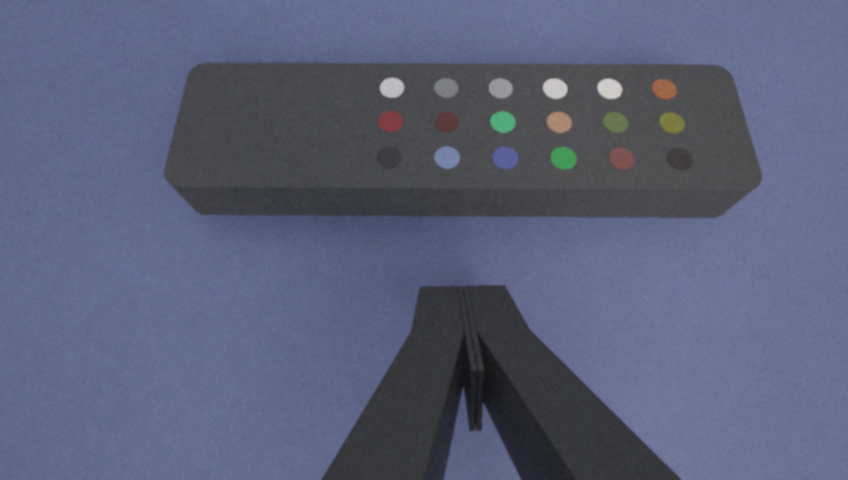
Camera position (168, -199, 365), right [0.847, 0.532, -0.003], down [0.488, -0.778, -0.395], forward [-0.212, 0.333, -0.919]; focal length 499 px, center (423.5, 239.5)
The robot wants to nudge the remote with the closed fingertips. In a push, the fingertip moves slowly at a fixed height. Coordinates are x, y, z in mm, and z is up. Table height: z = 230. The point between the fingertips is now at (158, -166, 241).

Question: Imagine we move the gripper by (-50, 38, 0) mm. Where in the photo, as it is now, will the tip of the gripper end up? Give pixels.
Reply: (382, 122)

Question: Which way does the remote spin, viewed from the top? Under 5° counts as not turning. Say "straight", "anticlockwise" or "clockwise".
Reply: clockwise
